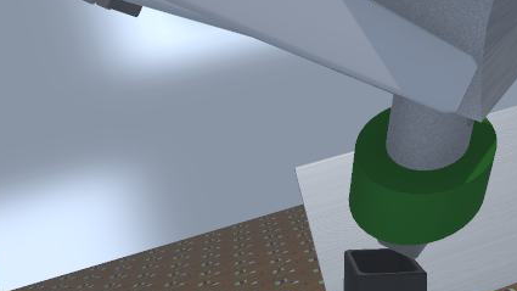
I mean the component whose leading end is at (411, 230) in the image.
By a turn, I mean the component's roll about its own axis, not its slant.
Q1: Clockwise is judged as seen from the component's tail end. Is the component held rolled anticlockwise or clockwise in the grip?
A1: clockwise
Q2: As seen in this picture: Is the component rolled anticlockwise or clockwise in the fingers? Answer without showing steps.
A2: clockwise
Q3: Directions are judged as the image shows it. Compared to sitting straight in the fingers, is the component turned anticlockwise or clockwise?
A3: clockwise
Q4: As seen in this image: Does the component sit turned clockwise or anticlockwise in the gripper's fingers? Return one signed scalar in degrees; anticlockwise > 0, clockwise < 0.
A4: -15
